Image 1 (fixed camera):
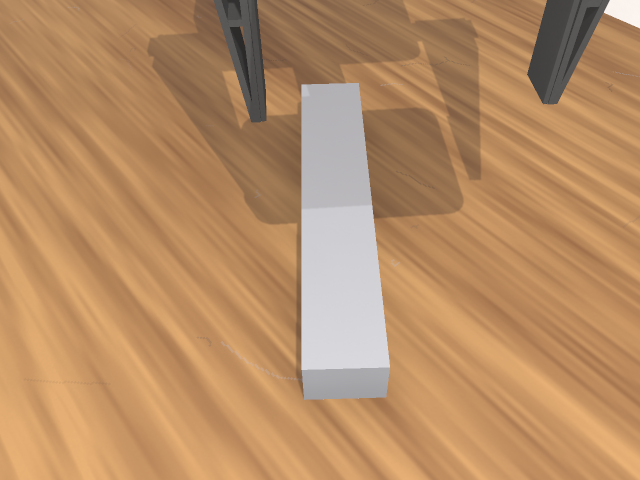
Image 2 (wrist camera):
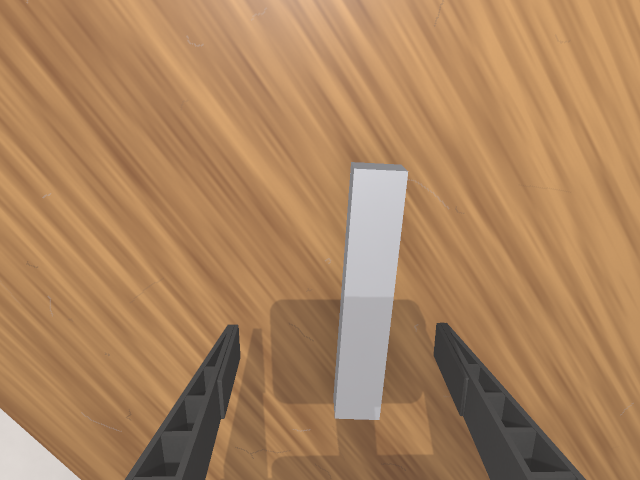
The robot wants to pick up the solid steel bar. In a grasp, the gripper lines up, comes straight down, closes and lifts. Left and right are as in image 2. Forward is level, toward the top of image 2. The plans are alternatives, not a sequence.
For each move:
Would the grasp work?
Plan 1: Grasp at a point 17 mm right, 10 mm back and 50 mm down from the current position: Yes
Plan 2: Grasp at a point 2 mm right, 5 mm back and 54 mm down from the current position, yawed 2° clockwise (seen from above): Yes
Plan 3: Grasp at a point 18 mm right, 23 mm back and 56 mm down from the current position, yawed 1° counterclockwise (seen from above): Yes
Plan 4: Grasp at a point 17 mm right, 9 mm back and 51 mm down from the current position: Yes
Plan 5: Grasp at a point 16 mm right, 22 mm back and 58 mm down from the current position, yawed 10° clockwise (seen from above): Yes
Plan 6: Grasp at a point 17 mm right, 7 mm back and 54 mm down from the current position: Yes
